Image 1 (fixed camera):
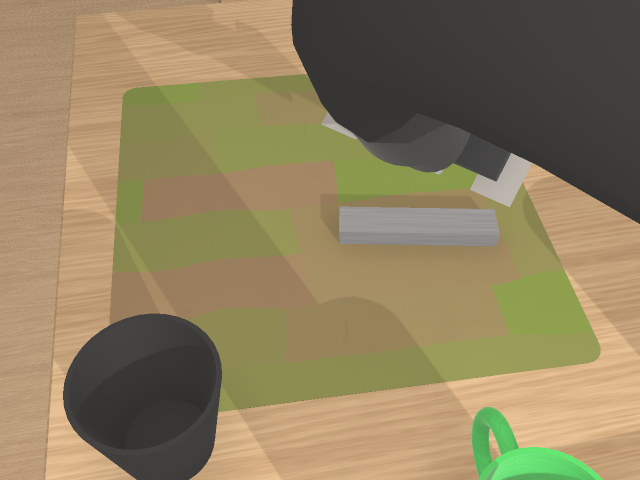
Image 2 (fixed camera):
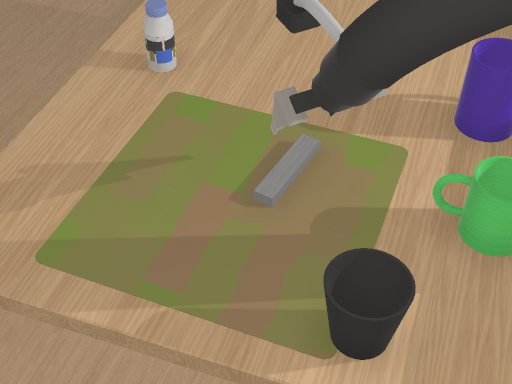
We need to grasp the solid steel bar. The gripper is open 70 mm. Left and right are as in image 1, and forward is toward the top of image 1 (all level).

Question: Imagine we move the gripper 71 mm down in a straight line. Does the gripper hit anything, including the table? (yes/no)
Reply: yes
